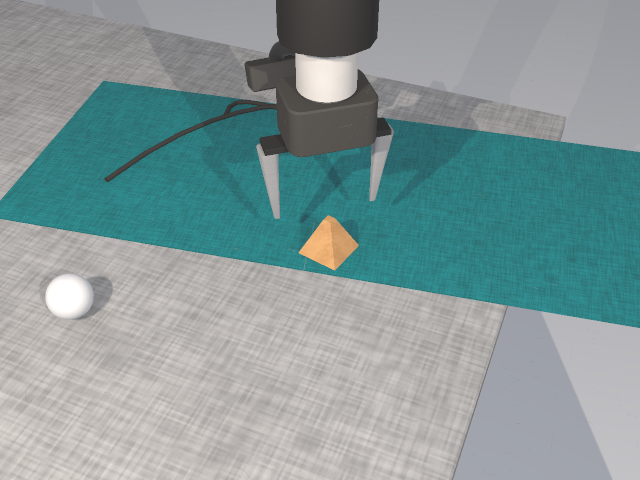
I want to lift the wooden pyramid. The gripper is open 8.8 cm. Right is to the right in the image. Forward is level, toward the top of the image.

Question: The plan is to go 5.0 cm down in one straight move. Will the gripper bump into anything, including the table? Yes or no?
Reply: Yes
